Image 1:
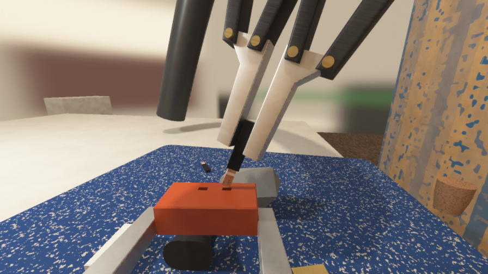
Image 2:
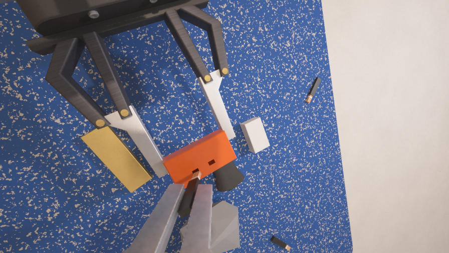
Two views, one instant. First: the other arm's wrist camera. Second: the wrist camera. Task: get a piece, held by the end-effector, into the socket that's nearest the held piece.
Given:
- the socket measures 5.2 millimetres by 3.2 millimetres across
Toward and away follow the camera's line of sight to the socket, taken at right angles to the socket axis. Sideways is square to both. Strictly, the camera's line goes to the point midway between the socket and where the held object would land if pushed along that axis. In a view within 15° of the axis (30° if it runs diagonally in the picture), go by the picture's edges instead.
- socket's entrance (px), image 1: (226, 188)
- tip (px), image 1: (226, 185)
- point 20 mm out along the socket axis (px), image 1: (226, 156)
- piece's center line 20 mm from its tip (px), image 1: (238, 154)
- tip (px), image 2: (197, 173)
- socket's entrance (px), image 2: (195, 171)
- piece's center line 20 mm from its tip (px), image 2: (192, 189)
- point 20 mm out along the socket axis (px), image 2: (200, 181)
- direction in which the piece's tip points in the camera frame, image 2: [-0.02, -0.26, 0.97]
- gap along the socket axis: 1.7 mm
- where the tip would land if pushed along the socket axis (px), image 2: (197, 172)
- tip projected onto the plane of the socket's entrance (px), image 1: (226, 187)

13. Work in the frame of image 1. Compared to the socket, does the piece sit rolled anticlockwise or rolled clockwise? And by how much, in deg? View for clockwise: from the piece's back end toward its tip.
Can't tell exactly from this view: somewhere between 8.0 degrees clockwise and 30.0 degrees anticlockwise. A closer look or another angle would help.

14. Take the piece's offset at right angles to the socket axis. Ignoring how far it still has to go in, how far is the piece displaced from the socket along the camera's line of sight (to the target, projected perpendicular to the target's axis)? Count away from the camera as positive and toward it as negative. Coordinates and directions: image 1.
+1.5 mm

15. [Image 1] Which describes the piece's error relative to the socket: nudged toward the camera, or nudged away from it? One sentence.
It's nudged away from the camera.

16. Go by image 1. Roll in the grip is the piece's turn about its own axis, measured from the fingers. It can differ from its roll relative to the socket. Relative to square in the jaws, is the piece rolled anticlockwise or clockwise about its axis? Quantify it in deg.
Hard to tell from this view: probably between 1.0 degrees clockwise and 37.0 degrees anticlockwise. A closer look or another angle would help.

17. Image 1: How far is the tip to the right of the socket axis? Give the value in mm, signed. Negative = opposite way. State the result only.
-0.4
